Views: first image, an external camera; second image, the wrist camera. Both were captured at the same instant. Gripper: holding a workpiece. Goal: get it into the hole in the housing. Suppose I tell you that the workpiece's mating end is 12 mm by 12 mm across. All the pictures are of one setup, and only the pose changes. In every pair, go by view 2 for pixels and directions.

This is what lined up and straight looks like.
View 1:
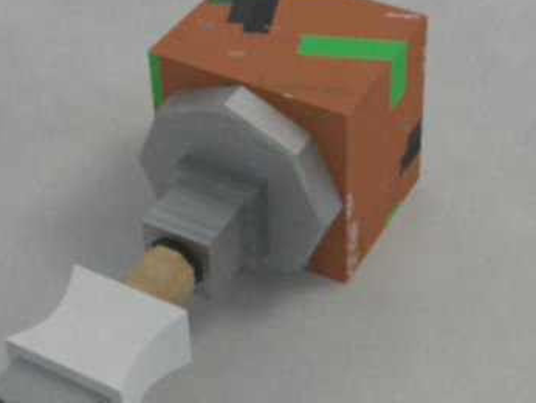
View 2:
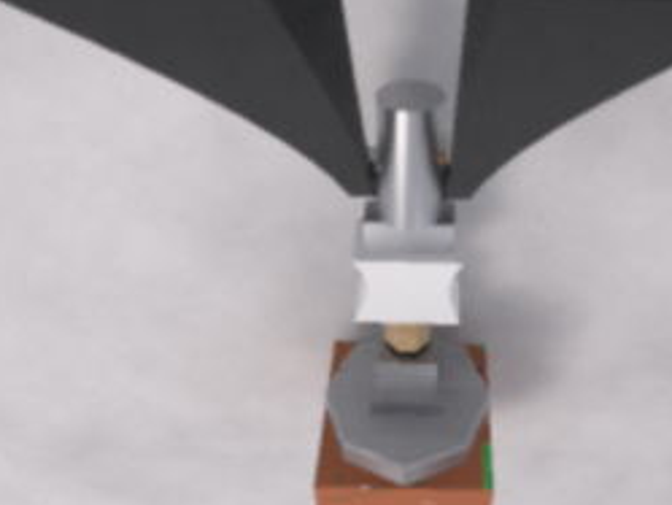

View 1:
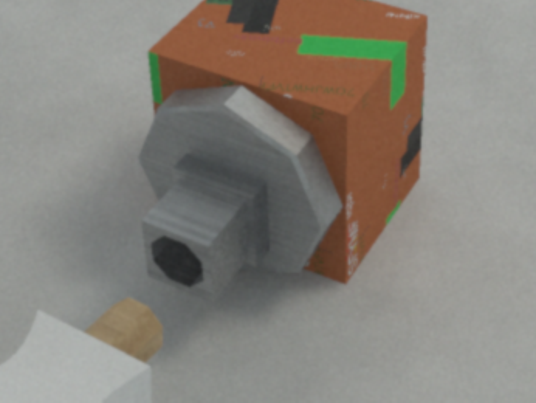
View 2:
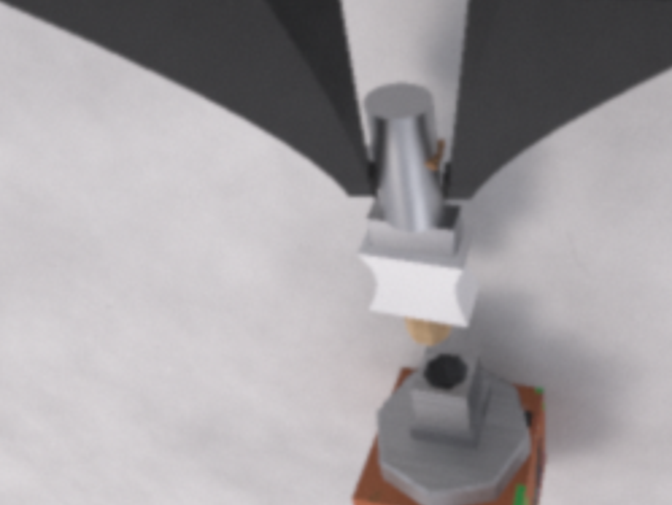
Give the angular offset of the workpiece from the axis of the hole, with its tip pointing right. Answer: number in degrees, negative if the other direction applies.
0
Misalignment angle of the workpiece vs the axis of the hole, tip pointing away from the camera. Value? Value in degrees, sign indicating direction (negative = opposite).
+6
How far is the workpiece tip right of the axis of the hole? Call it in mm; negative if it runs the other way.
-2.7
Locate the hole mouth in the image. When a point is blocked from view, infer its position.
(445, 371)

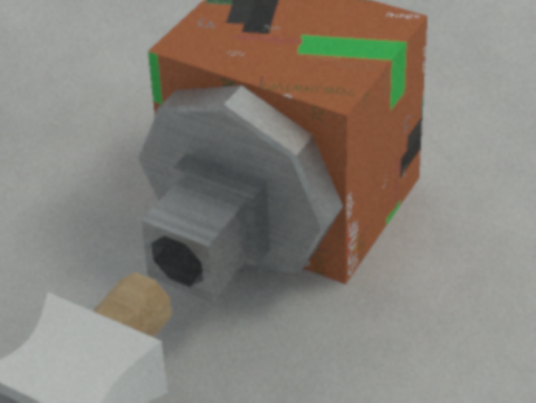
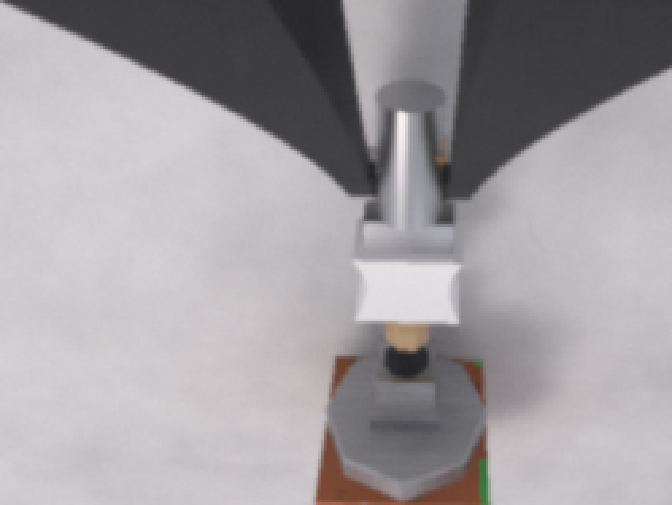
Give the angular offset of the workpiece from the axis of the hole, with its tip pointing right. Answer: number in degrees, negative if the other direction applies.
0
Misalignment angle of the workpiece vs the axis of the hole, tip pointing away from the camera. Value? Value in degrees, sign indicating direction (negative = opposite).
0
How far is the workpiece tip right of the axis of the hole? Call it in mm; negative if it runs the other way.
+0.3
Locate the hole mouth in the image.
(406, 358)

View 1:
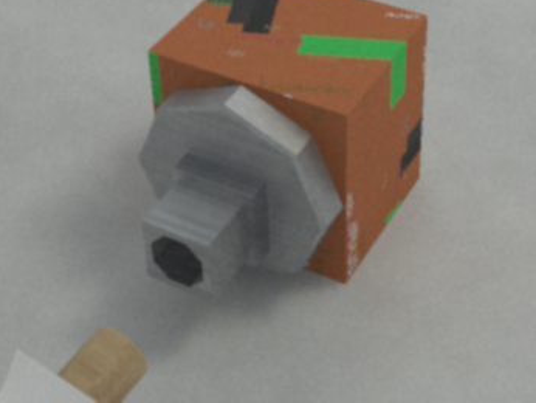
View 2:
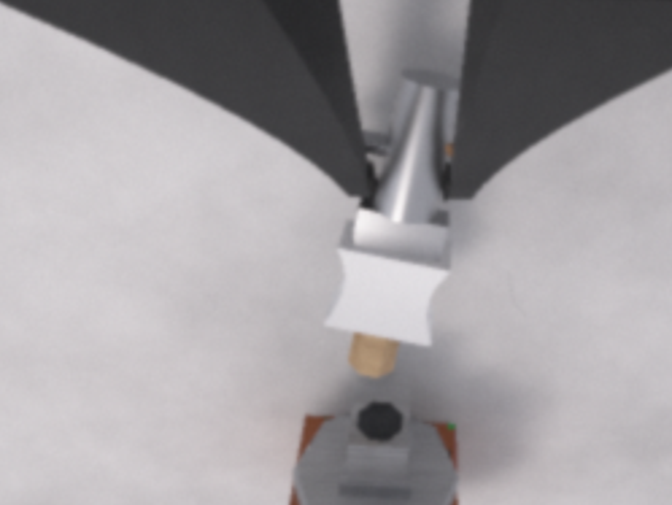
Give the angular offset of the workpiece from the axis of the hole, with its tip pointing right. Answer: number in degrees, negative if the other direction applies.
-7
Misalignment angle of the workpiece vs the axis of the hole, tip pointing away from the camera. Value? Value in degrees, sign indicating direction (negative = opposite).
-11
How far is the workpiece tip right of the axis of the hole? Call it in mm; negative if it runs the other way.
-3.5
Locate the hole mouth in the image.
(380, 420)

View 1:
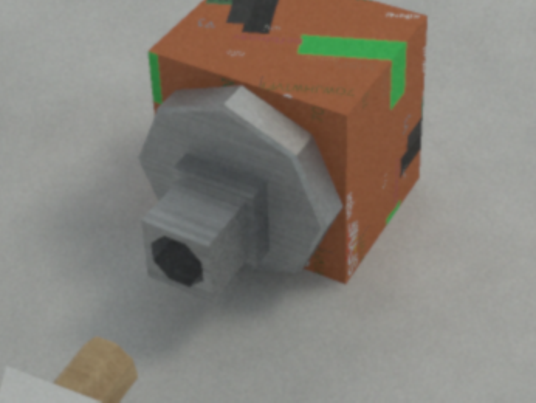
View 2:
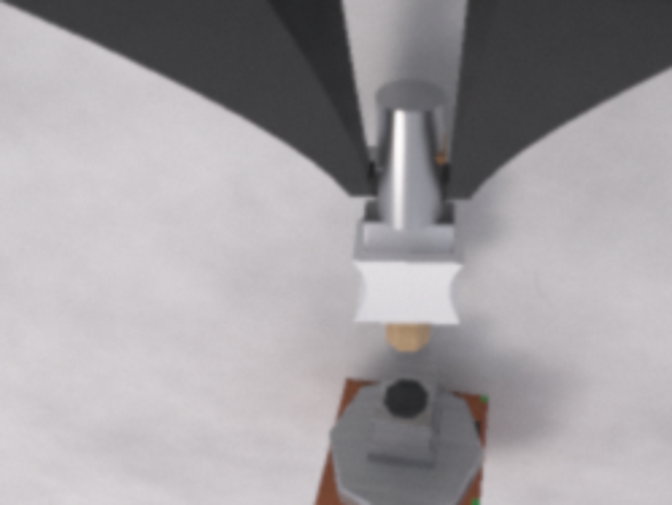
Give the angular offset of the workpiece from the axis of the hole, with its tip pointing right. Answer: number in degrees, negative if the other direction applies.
-1
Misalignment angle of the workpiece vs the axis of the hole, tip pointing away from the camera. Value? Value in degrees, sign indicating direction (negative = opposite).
-3
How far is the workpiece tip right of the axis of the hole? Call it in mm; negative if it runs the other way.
+0.6
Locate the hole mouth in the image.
(406, 398)

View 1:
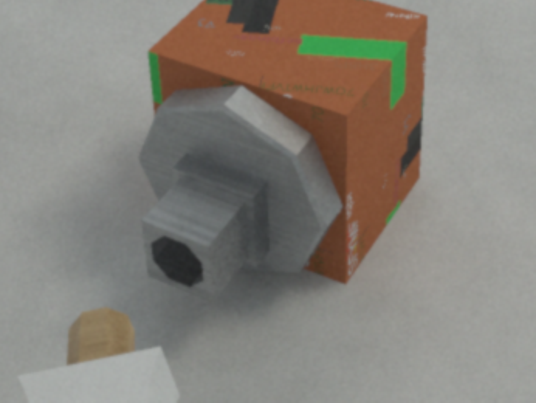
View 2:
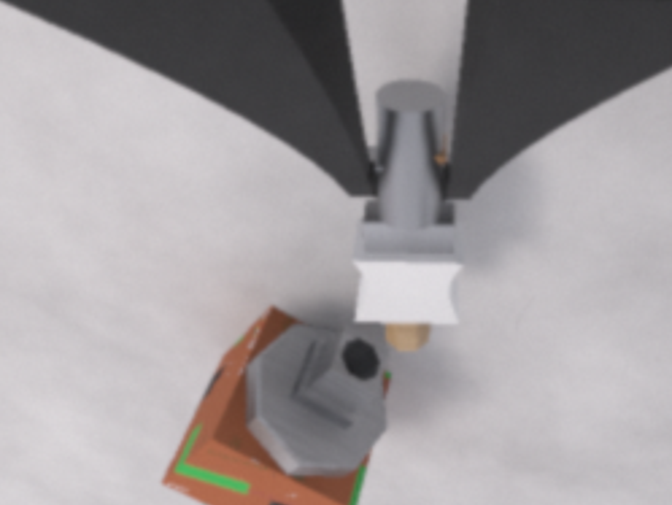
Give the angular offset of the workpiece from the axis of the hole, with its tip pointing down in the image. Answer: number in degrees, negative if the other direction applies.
+30
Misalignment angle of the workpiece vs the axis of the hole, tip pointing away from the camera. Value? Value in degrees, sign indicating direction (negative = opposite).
+17
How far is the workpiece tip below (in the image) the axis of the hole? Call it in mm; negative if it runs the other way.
+2.7
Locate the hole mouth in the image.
(361, 359)
